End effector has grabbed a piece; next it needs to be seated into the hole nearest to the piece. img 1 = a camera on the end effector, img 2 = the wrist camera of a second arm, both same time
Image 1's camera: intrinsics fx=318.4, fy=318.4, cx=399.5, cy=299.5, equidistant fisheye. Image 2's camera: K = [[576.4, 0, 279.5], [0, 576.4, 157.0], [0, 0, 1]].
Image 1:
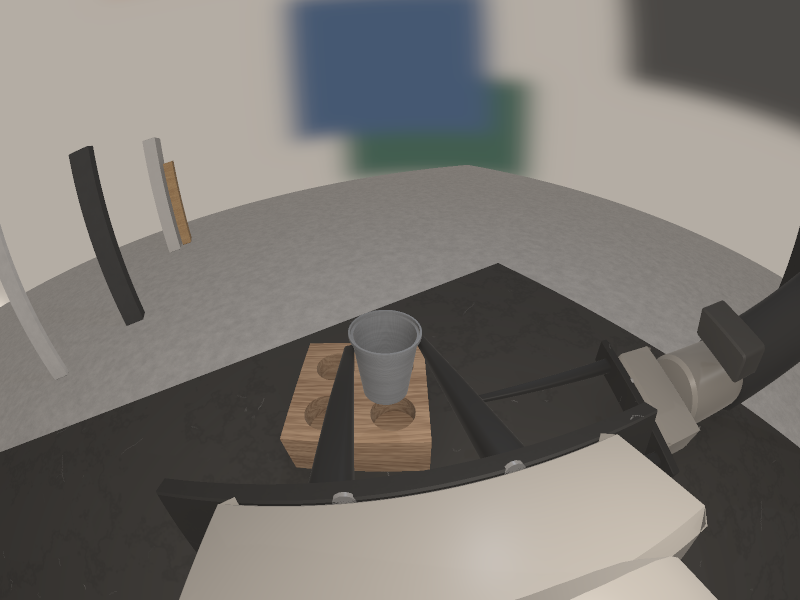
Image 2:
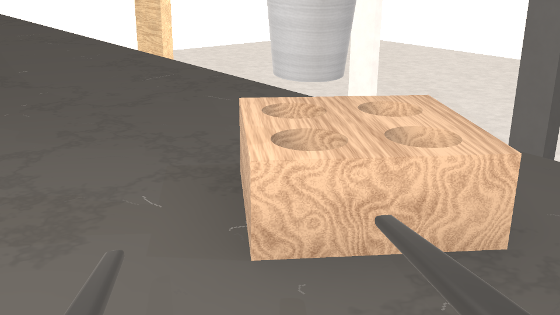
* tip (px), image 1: [385, 388]
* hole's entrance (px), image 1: [392, 412]
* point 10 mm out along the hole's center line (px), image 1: [392, 403]
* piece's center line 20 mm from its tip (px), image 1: [385, 364]
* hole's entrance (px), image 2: [309, 138]
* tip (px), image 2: [308, 73]
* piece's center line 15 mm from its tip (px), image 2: [310, 33]
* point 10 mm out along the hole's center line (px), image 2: [309, 113]
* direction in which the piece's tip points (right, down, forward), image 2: [-0.02, 0.92, 0.38]
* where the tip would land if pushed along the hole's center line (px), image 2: [306, 136]
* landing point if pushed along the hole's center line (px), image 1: [388, 413]

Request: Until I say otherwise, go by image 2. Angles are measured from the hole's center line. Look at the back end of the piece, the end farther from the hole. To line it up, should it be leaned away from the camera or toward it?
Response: Away

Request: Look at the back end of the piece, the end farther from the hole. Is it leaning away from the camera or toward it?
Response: Toward it

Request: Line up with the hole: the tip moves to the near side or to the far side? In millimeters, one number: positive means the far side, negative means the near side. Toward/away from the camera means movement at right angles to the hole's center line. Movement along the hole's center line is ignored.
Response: -2.8

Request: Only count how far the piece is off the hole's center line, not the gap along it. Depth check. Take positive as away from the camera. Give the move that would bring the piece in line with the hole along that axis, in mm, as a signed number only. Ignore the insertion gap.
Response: -2.8
